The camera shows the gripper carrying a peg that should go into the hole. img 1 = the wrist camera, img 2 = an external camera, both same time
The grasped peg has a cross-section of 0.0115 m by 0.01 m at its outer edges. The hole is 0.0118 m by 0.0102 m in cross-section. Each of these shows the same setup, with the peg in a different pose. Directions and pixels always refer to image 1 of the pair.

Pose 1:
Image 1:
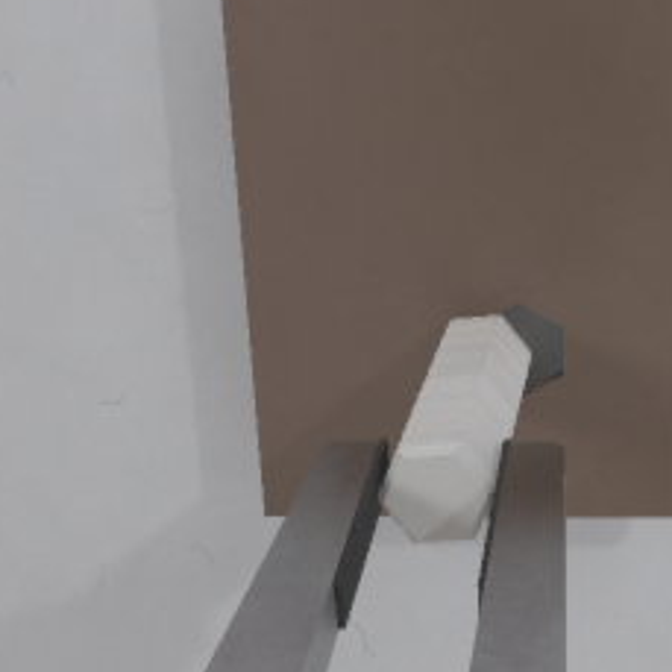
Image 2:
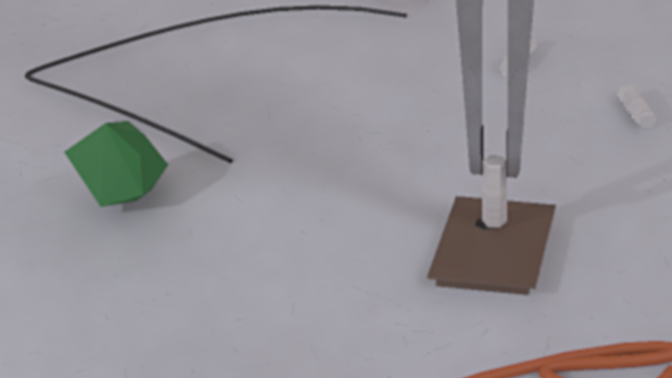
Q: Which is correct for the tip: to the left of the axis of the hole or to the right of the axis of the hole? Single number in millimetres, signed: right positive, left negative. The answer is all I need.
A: -3.9

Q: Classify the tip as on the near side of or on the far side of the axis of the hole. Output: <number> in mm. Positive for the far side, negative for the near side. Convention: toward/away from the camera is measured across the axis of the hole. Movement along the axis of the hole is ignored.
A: 1.1
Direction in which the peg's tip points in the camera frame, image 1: [0.03, -0.30, 0.95]

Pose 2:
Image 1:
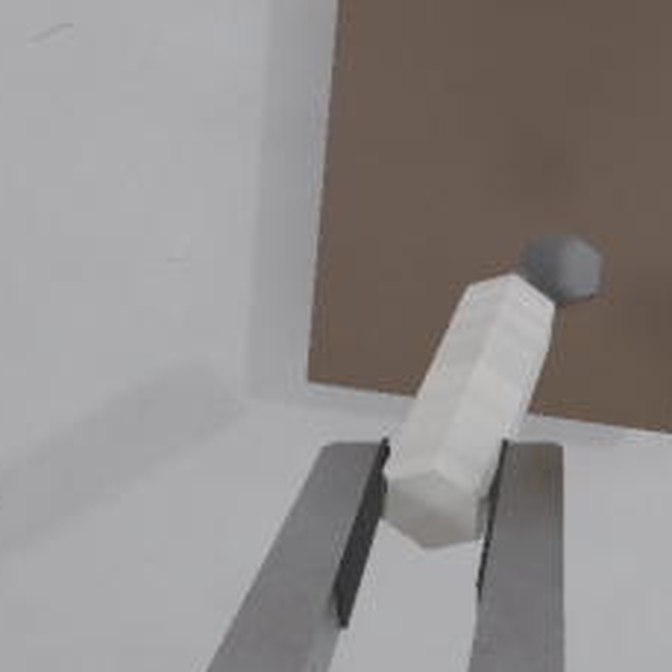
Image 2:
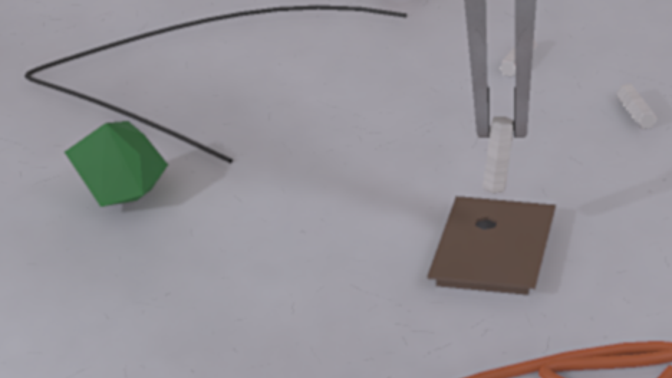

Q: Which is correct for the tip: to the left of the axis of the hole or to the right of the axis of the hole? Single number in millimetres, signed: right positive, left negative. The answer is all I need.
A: -5.1

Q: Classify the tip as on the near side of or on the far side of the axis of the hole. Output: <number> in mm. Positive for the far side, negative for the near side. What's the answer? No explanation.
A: -4.3
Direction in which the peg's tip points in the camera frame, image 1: [0.14, -0.49, 0.86]
